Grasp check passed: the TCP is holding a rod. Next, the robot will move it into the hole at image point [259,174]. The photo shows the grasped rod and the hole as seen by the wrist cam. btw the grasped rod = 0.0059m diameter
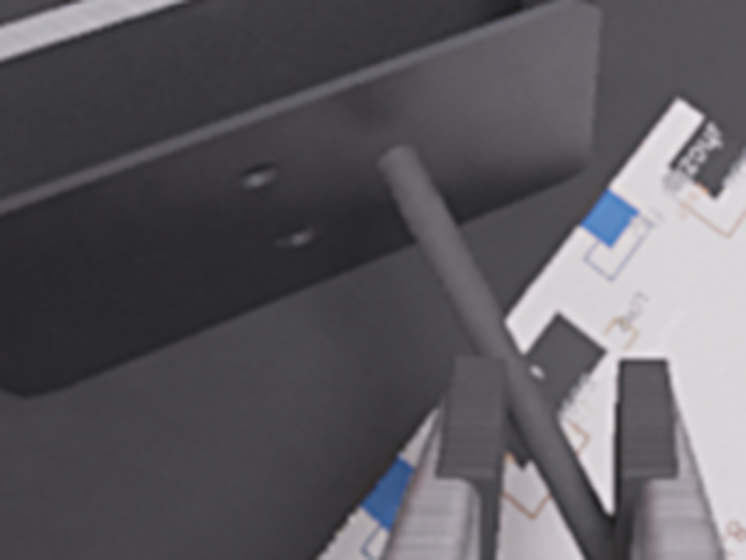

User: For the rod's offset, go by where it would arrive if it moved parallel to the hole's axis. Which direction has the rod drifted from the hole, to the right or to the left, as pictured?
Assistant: It has drifted to the right.
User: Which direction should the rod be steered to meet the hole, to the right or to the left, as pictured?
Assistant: It should be steered to the left.
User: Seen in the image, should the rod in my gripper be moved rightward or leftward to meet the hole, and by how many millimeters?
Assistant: Leftward, 20 mm
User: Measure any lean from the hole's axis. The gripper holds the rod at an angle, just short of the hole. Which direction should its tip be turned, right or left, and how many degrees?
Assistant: Right, 8 degrees
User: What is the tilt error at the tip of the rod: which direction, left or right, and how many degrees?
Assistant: Left, 8°
